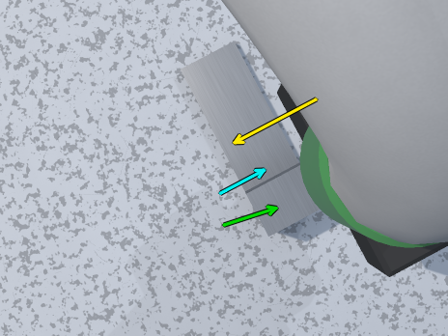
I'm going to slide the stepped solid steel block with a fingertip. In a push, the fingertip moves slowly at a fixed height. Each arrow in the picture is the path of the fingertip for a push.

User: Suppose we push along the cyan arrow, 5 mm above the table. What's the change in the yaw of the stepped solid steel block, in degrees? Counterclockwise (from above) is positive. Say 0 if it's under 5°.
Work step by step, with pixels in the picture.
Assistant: The push goes from [220, 193] to [263, 170].
In the picture, it goes mostly right.
The center of mass is at [268, 168].
The push's line passes through the center of mass.
Pushing right, through the center of mass, slides it with almost no turn.
Answer: 0
